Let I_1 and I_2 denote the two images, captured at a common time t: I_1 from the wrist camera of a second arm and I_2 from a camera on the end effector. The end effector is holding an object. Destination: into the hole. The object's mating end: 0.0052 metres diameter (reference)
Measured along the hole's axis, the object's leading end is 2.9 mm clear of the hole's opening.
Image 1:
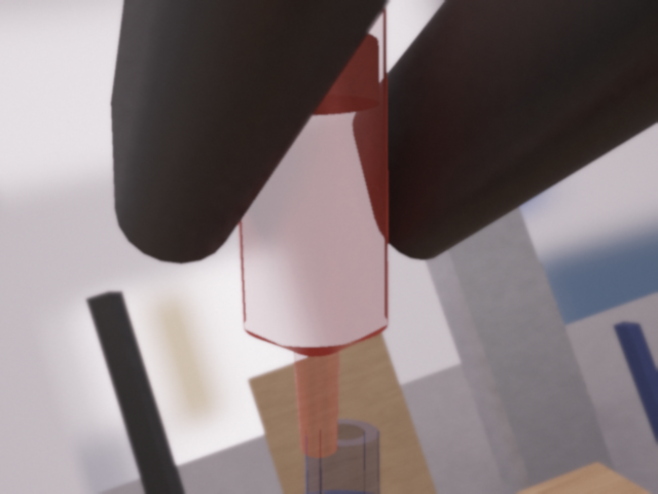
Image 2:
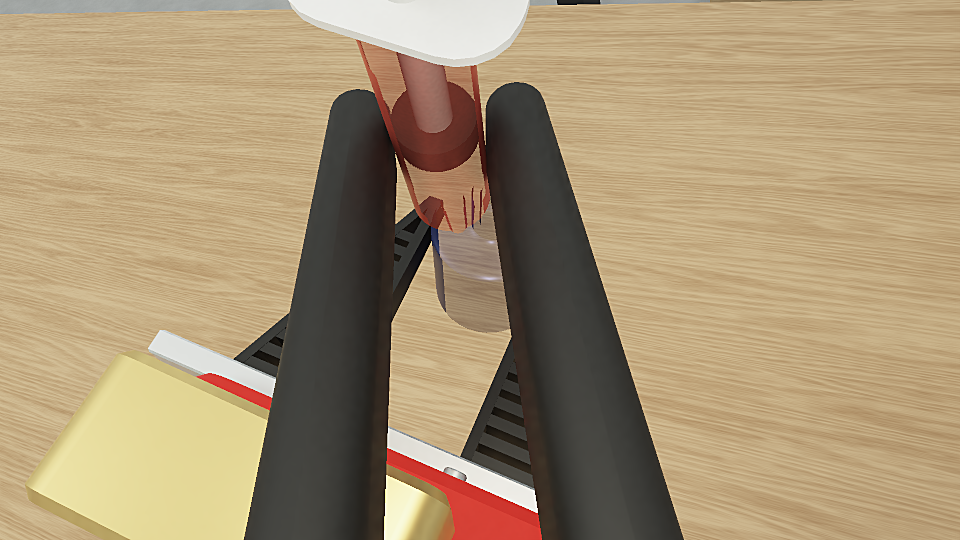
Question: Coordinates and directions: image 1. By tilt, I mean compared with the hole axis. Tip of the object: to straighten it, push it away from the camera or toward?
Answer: Toward
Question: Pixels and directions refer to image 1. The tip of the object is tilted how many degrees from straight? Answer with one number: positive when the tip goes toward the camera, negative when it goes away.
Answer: -9°
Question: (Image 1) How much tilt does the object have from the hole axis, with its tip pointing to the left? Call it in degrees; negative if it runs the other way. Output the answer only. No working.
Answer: -1
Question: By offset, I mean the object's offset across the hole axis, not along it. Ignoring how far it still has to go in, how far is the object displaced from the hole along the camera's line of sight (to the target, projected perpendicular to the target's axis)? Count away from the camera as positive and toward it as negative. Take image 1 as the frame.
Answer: -13.1 mm
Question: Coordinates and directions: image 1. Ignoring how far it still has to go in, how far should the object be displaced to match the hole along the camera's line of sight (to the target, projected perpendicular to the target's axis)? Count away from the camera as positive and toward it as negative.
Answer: +13.1 mm
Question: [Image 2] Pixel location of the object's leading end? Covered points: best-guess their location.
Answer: (458, 224)
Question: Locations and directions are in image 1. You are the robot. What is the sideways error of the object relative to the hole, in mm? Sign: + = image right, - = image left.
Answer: -2.9 mm
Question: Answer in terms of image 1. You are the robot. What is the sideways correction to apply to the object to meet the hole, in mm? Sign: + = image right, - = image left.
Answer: +2.9 mm
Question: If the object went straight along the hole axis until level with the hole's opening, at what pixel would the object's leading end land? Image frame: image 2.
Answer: (458, 231)
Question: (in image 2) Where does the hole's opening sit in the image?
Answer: (493, 193)
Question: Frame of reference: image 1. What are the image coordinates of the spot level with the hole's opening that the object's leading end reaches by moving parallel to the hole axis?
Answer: (319, 472)
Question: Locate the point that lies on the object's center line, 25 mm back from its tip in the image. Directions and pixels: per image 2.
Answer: (446, 171)
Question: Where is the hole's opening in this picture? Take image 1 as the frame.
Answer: (342, 431)
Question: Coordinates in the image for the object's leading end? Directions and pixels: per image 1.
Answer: (319, 447)
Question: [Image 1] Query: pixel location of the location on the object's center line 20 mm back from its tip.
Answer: (314, 276)
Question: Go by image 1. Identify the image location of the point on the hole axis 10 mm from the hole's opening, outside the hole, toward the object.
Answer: (341, 360)
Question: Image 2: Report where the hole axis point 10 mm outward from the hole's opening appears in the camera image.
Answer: (495, 167)
